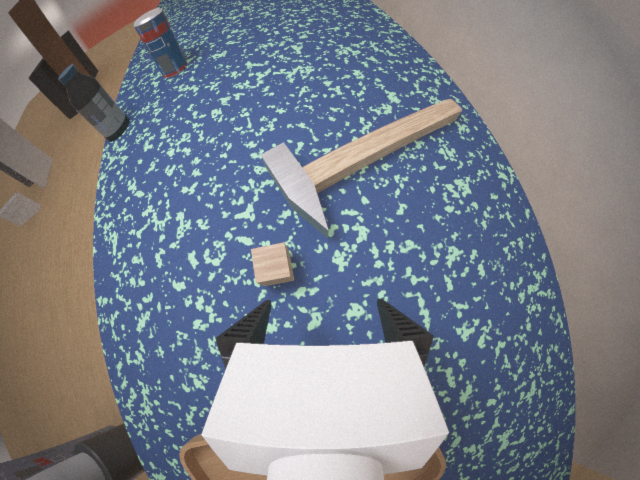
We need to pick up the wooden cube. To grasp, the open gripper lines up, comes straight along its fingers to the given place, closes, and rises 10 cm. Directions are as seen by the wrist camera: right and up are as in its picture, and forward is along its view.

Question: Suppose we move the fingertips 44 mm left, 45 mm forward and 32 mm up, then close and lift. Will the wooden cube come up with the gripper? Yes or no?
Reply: Yes

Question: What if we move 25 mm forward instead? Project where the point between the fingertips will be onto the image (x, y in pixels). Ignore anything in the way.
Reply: (323, 295)

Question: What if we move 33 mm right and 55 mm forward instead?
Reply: (357, 288)
